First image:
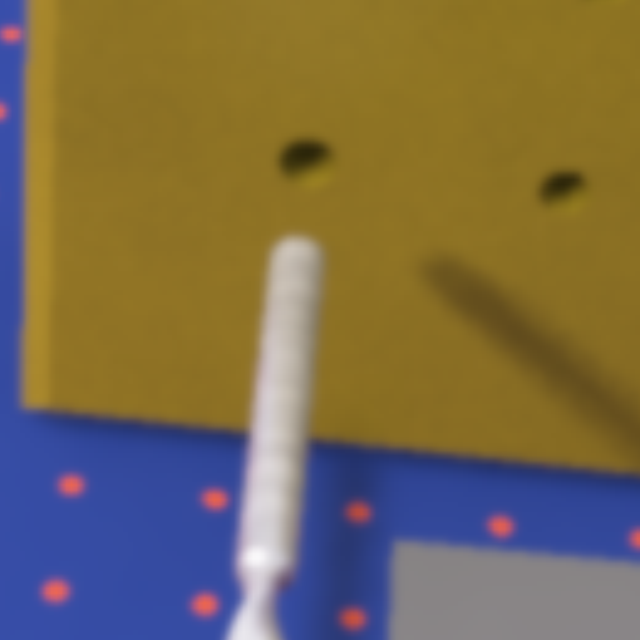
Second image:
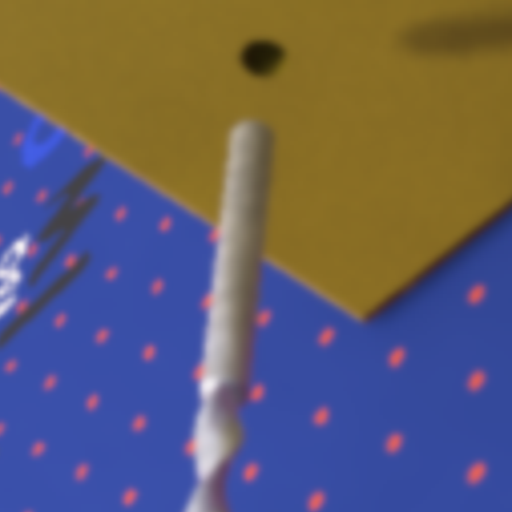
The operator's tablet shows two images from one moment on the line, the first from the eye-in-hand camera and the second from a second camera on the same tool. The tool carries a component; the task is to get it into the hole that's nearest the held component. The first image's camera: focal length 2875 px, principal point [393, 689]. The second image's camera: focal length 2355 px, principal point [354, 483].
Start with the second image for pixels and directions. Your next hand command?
It's lined up and straight, so push it straight in.
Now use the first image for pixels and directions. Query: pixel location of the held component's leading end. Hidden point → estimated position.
[298, 255]
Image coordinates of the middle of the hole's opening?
[308, 163]
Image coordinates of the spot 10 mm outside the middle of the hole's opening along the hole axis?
[296, 272]
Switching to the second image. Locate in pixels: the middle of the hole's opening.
[264, 58]
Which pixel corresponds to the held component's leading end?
[254, 135]
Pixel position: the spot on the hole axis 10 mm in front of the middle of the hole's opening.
[253, 148]
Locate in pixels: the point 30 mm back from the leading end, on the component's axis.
[218, 447]
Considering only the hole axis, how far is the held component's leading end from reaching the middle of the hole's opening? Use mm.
8.6 mm
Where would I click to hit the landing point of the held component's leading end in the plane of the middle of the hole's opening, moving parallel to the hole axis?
[262, 57]
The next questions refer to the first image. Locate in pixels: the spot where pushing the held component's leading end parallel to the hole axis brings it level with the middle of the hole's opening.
[308, 161]
